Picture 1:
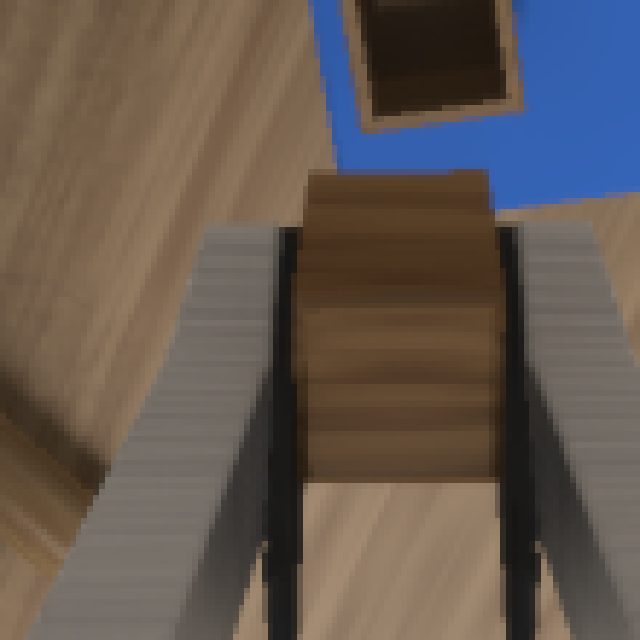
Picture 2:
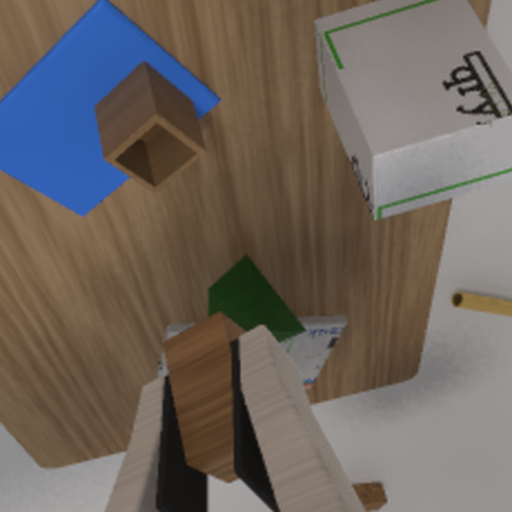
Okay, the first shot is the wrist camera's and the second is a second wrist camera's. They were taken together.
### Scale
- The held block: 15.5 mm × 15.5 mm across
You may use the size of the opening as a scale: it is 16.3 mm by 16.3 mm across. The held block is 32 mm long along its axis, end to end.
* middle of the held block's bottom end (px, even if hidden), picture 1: (398, 251)
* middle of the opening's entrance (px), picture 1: (431, 43)
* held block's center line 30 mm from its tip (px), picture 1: (399, 385)
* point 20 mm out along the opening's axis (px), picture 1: (434, 87)
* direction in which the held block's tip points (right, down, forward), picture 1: [0.00, -0.36, 0.93]
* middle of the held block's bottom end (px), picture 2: (208, 337)
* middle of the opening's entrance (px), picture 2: (156, 156)
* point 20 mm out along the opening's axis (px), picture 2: (168, 210)
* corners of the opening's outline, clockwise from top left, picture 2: (113, 160), (157, 122), (197, 153), (155, 187)
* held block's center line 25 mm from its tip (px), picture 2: (232, 435)
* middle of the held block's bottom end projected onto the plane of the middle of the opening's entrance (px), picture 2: (161, 141)
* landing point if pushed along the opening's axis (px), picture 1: (397, 70)

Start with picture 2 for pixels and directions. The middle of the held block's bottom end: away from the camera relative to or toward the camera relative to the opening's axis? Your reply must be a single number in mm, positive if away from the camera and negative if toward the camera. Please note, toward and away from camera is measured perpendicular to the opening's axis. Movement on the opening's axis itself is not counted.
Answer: -5
